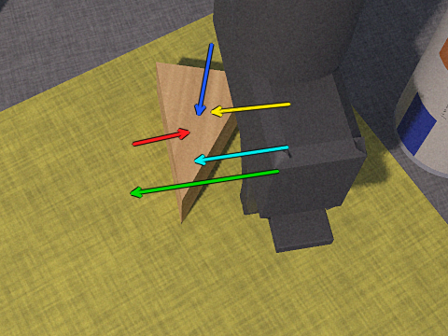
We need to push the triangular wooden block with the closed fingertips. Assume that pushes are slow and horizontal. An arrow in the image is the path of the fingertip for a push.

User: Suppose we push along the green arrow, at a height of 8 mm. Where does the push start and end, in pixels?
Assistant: From (277, 171) to (132, 193)

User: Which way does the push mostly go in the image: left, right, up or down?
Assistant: left

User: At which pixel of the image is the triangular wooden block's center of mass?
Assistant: (196, 124)

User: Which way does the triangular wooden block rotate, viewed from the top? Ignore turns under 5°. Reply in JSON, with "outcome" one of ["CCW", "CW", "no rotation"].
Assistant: {"outcome": "CW"}
